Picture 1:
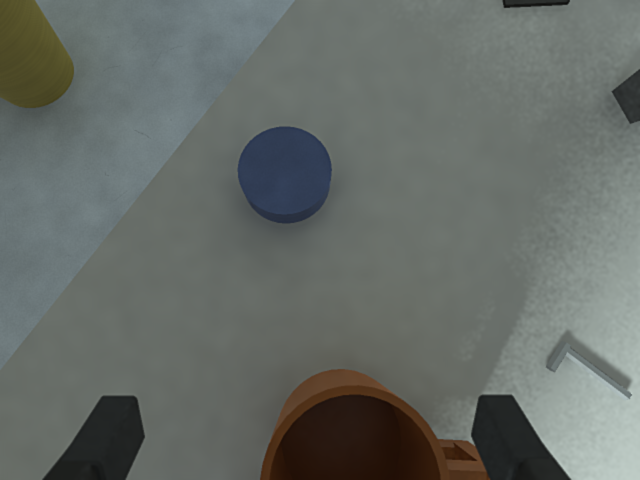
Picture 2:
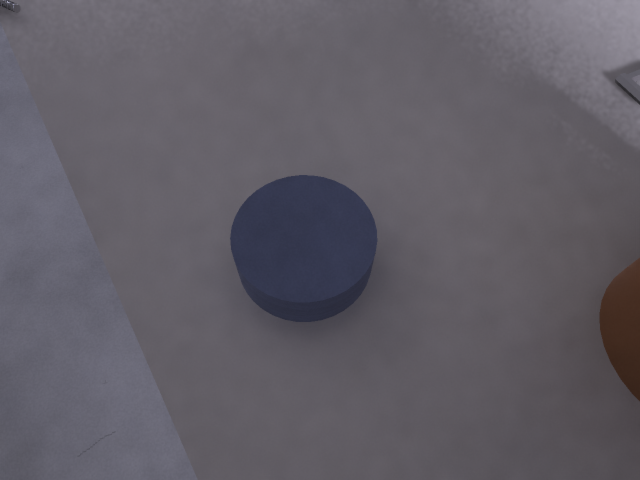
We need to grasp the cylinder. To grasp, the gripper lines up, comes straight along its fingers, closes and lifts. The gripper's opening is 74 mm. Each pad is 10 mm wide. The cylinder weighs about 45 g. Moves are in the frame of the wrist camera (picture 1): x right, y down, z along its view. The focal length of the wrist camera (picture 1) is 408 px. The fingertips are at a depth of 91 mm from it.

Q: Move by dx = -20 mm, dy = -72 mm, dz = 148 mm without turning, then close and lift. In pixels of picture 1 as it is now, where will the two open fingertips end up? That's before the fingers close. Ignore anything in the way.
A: (219, 184) and (345, 185)

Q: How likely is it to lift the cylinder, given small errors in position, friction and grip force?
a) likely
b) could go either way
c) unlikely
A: c

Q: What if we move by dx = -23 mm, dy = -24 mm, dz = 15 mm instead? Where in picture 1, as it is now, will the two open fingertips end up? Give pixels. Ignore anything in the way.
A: (77, 298) and (362, 298)
